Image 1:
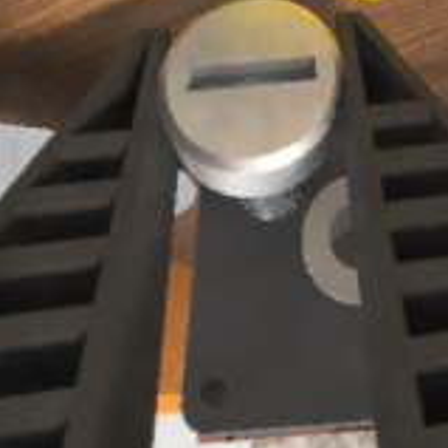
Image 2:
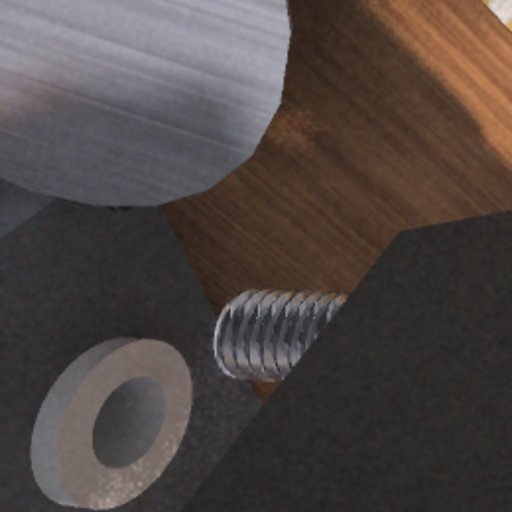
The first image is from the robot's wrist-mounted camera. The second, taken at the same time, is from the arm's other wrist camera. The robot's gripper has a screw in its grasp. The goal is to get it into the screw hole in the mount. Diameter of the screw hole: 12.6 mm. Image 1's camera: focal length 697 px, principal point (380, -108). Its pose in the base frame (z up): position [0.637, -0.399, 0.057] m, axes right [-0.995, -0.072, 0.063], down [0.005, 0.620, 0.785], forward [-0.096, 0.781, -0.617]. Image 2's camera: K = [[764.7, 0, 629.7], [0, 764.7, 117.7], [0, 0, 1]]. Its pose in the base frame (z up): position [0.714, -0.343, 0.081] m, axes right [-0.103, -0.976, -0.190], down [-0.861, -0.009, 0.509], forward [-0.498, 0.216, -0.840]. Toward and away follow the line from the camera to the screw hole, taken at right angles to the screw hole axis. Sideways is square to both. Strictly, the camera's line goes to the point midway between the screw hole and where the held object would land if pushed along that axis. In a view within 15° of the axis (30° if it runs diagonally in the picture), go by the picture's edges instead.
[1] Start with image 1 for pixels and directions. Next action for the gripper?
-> Shift the screw 17 mm to the right and 3 mm toward the bottom of the picture. Then push it straight in.
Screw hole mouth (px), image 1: (360, 234)
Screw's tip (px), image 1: (270, 184)
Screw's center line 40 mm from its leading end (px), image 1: (255, 92)
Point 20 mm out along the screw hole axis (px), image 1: (365, 207)
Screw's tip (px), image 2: (244, 331)
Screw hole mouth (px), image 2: (131, 421)
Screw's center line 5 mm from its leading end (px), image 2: (277, 334)
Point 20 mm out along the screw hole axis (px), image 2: (250, 435)
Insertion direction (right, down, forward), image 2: [-0.98, -0.01, 0.22]
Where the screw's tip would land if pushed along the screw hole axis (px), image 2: (99, 319)
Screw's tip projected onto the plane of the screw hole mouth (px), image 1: (276, 218)

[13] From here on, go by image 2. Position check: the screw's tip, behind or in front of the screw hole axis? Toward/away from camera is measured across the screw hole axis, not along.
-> In front

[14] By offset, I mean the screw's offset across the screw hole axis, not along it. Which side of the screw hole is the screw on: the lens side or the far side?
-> the lens side
